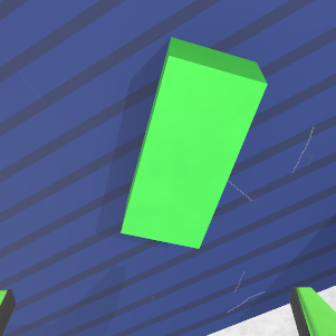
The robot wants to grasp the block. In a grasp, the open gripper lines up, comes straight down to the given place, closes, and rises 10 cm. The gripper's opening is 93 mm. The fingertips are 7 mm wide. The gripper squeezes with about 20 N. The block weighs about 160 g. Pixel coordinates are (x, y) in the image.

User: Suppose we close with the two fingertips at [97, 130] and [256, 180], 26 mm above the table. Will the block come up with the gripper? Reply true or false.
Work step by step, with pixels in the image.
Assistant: Way in: clear.
The fingers overlap it by 7 mm from their tips.
Width at the pads: 49 mm
Once gripped, the pads press on it about 5° from head-on.
Weight: about 160 g
Center of mass: [186, 150], 1 mm horizontally from the middle of where it's gripped
The pads can hold that.
Answer: true
